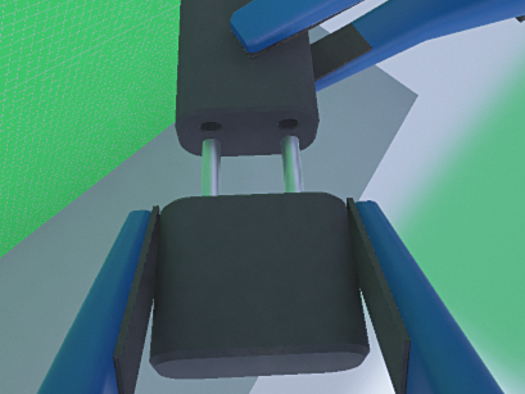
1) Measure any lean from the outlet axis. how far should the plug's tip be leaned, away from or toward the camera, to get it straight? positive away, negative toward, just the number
-7°
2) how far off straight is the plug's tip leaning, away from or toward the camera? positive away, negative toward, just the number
+7°
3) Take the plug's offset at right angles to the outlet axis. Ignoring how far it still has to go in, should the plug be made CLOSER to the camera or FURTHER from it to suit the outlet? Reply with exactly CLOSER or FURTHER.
CLOSER
